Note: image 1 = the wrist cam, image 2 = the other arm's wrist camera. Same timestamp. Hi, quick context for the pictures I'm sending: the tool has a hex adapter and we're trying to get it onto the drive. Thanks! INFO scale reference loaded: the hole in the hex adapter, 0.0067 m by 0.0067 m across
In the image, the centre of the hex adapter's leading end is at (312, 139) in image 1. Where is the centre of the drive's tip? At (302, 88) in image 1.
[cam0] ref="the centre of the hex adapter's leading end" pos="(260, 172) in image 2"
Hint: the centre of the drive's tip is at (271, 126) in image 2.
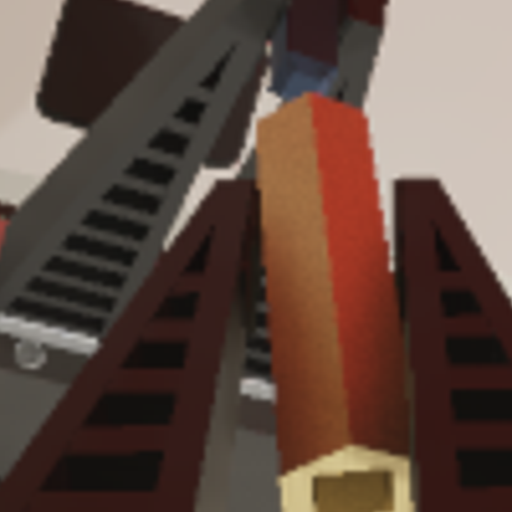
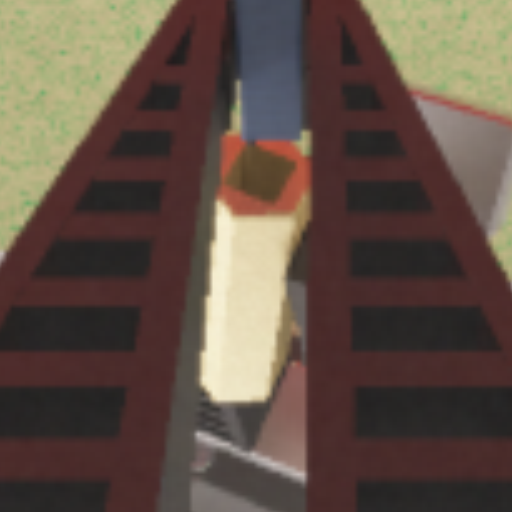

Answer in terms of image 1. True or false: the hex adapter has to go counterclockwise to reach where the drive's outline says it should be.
False.

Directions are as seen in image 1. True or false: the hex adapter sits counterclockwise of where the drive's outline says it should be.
True.

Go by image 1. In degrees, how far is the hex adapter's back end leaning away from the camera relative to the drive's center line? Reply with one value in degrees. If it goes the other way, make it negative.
1

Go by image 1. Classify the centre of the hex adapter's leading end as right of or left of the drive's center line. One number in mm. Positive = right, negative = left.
1.2

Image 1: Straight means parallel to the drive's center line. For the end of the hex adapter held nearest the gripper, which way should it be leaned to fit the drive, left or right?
left

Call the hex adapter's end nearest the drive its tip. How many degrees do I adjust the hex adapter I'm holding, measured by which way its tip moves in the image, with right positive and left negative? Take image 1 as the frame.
5°
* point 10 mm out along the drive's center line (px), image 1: (300, 144)
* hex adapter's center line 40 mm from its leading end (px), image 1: (346, 437)
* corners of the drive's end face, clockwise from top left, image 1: (289, 63), (332, 78), (314, 112), (272, 97)
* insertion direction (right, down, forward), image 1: [-0.01, -0.70, 0.72]
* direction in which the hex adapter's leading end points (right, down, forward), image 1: [-0.10, -0.71, 0.70]
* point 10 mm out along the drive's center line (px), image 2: (272, 180)
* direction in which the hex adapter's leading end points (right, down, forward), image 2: [0.10, -0.65, -0.75]
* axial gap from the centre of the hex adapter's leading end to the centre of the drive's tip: 8.4 mm
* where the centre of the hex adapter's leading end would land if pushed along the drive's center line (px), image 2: (258, 126)
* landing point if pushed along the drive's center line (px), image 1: (313, 92)

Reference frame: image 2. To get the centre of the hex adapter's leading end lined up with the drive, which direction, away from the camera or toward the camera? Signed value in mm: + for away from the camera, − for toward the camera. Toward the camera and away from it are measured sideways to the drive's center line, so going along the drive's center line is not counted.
0.1

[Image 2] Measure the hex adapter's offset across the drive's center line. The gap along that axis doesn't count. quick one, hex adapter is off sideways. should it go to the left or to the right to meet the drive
to the right
